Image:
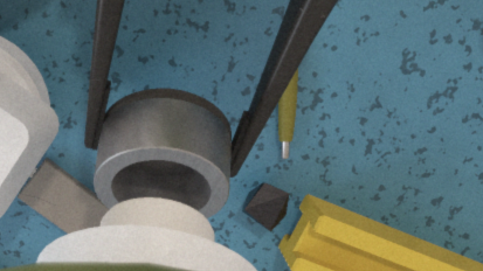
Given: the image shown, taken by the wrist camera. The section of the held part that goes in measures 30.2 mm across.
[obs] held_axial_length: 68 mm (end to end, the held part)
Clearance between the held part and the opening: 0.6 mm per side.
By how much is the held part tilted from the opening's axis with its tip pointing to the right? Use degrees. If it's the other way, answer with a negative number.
2
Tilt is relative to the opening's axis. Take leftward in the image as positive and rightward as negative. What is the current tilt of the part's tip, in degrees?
-2°
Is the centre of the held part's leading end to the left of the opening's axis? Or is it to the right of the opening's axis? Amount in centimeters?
0.0 cm
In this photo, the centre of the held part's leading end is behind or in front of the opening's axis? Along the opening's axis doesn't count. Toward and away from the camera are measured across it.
In front
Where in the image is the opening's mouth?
(160, 191)
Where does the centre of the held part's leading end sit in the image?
(157, 229)
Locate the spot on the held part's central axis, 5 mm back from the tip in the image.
(155, 245)
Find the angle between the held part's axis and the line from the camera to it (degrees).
58
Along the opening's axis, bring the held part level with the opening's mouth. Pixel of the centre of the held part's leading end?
(165, 140)
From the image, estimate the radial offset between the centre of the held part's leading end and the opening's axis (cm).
2.5
